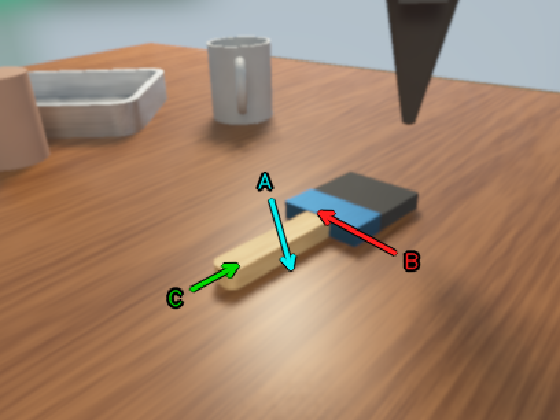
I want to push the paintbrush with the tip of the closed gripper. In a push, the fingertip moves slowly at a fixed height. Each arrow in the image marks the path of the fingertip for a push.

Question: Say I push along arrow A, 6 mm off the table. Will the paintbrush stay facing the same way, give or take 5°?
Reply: No.
